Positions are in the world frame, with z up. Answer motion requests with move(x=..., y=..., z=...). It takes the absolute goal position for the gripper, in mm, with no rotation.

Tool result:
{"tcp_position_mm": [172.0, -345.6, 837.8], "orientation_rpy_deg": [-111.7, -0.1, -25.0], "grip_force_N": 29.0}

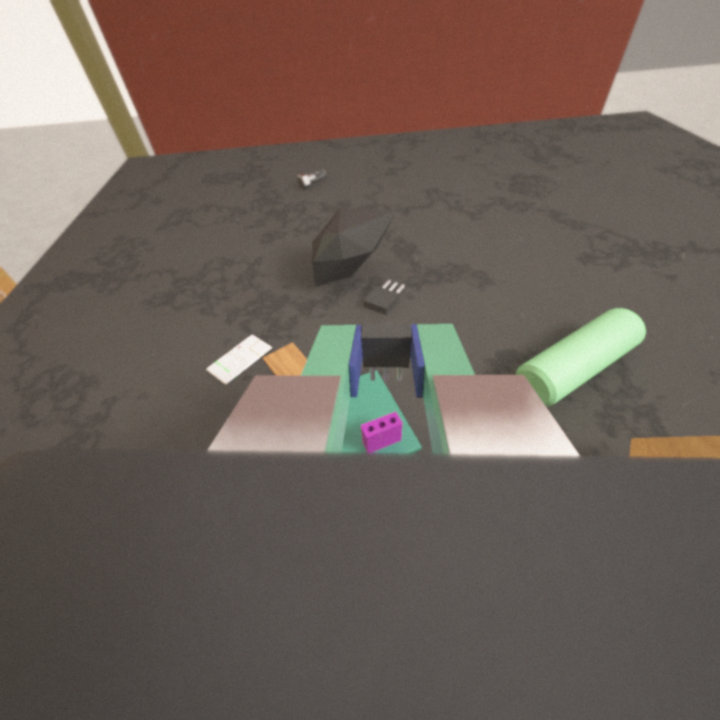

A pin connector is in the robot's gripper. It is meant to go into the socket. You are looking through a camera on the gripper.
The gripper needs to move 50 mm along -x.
move(x=122.0, y=-345.6, z=837.8)

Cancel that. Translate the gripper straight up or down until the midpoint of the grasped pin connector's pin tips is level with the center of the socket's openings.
move(x=172.0, y=-345.6, z=813.2)
